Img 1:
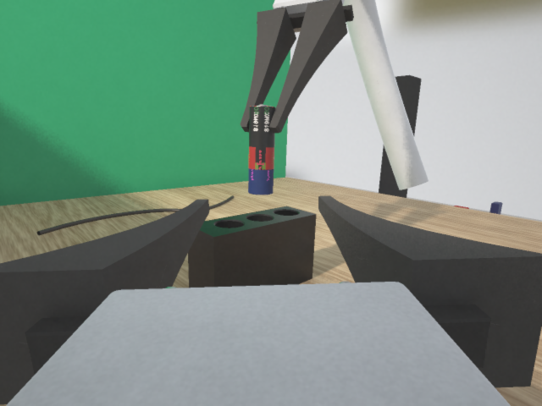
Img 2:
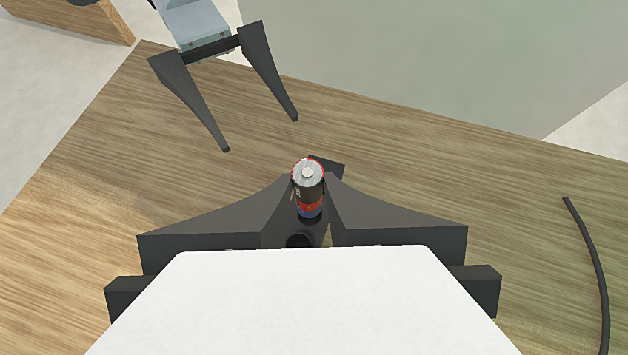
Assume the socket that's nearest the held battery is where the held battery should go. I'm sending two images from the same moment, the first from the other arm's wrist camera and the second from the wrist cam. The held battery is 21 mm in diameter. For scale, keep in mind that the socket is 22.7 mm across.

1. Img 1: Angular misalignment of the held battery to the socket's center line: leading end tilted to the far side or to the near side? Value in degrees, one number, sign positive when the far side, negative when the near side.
0.0
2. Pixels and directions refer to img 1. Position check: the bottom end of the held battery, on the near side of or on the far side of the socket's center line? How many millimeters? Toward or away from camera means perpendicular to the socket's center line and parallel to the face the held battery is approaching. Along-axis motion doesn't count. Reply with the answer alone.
0.0 mm
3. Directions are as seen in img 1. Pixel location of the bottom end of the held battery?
(260, 192)
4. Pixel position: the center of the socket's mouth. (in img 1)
(260, 217)
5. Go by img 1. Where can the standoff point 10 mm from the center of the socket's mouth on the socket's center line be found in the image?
(260, 206)
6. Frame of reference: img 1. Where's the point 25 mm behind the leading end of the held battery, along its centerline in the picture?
(261, 163)
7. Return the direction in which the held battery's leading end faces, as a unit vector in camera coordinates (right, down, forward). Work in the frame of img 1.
[-0.03, 0.98, 0.22]
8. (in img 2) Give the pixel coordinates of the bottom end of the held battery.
(309, 206)
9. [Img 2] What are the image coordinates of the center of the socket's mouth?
(309, 213)
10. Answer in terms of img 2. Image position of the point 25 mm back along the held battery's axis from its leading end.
(308, 196)
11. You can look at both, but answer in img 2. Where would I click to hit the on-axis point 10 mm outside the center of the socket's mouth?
(309, 210)
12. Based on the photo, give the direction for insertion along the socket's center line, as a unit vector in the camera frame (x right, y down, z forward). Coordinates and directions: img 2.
[0.00, 0.40, 0.92]
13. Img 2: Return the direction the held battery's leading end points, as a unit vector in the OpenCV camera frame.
[0.00, 0.40, 0.92]
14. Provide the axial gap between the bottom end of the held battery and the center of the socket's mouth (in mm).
21.5
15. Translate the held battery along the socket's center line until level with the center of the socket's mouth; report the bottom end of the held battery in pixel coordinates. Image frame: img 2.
(309, 213)
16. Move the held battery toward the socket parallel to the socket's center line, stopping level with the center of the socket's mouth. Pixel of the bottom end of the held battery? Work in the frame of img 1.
(260, 217)
